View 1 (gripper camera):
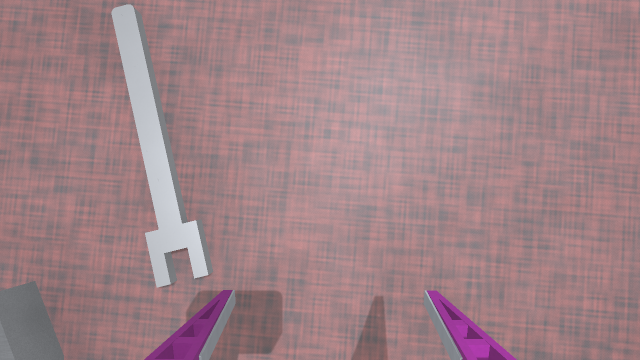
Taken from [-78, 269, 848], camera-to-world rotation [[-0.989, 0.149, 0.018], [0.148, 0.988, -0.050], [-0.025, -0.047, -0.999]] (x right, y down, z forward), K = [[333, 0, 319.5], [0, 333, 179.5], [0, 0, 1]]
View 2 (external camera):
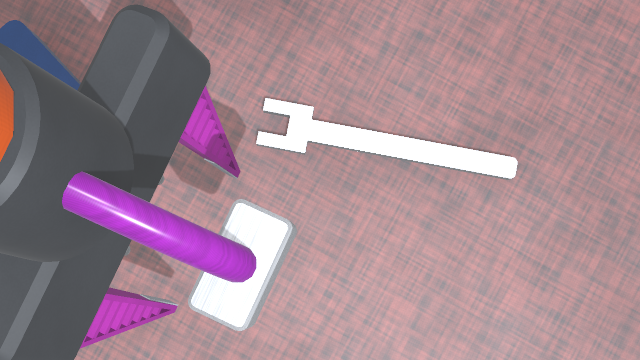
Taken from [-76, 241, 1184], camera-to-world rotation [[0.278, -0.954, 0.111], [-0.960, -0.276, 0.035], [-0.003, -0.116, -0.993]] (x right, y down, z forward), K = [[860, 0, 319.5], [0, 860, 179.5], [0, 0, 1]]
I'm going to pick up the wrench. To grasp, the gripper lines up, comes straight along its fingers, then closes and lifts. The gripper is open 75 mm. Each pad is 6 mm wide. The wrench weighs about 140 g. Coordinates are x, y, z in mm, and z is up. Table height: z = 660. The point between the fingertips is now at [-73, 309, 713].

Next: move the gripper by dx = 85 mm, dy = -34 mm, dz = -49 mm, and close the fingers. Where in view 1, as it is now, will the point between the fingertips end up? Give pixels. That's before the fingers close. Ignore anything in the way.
[167, 229]

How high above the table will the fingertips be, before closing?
5 mm

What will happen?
It's held firmly, and lifts cleanly.

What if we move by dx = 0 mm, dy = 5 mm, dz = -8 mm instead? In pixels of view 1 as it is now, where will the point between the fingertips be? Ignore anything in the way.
[330, 303]

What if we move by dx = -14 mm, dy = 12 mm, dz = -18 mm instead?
[364, 307]

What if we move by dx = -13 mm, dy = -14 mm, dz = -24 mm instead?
[351, 248]

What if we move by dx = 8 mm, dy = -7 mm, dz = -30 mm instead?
[311, 266]

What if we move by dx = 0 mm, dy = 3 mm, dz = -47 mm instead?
[330, 276]

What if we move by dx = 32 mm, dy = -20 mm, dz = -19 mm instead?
[253, 250]

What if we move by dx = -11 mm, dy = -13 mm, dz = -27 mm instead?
[347, 249]
